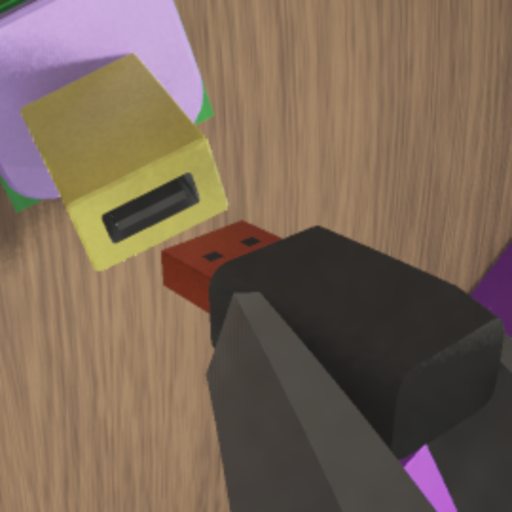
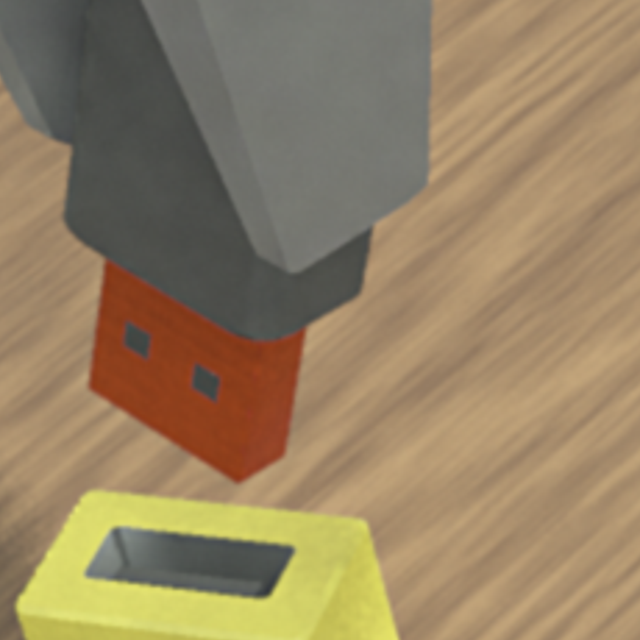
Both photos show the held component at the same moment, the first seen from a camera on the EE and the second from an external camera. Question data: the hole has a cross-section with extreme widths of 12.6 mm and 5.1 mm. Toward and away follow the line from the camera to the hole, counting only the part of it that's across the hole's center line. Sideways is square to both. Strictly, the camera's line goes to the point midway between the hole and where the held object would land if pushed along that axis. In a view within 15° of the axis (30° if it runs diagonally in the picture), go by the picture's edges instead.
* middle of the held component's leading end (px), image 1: (203, 252)
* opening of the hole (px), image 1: (151, 208)
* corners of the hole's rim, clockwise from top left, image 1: (99, 215), (190, 170), (201, 201), (112, 245)
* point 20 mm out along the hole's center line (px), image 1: (210, 308)
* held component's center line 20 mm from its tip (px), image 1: (319, 314)
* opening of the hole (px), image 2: (188, 561)
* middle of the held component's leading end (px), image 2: (184, 424)
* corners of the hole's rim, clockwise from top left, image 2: (112, 524), (299, 545), (268, 600), (80, 577)
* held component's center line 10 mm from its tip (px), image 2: (205, 287)
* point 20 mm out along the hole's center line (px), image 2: (111, 302)
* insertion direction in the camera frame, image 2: [0.31, 0.84, 0.44]
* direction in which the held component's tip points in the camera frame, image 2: [-0.03, 0.86, 0.50]
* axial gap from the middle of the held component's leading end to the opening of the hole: 11 mm
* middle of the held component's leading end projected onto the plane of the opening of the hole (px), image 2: (226, 568)
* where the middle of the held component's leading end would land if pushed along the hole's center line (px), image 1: (170, 200)
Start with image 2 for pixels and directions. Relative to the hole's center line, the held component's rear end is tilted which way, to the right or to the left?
right
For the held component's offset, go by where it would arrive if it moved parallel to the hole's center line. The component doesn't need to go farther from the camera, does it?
Yes, it does.
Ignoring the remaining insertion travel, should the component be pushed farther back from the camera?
Yes.
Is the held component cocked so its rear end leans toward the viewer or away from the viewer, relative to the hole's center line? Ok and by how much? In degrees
3° toward
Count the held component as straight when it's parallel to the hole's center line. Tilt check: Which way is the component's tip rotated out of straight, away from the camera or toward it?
The tip is rotated 3° away from the camera.
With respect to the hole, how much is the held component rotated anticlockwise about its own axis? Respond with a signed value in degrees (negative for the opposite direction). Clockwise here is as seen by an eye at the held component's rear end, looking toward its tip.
-18
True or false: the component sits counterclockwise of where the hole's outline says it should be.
False.
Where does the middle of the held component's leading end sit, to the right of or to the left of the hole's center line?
right
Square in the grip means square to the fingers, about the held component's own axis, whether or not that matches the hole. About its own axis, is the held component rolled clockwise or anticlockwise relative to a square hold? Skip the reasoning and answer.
anticlockwise
